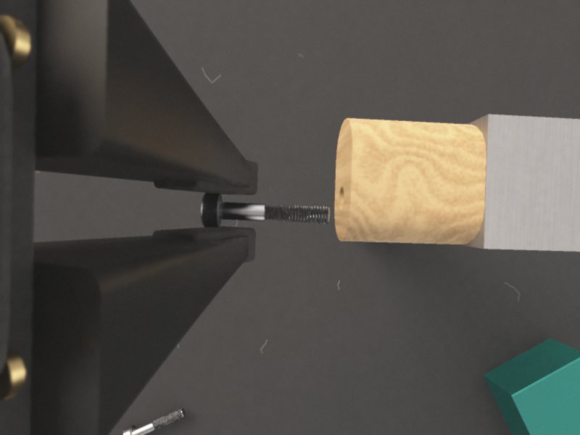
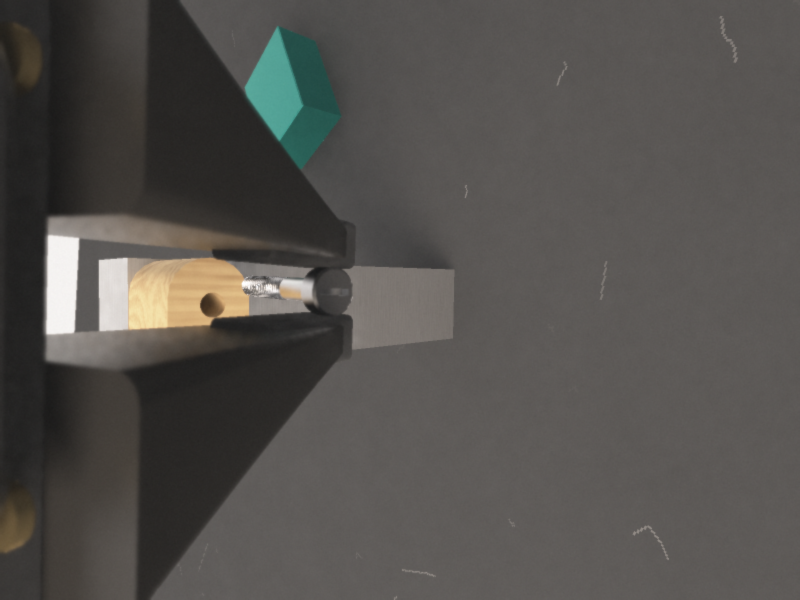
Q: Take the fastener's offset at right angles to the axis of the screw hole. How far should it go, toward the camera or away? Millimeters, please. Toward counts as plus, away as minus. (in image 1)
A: +8.3 mm

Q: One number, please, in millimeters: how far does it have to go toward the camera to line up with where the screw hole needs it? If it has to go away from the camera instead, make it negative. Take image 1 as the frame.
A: +8.3 mm

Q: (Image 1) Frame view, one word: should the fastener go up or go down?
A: up
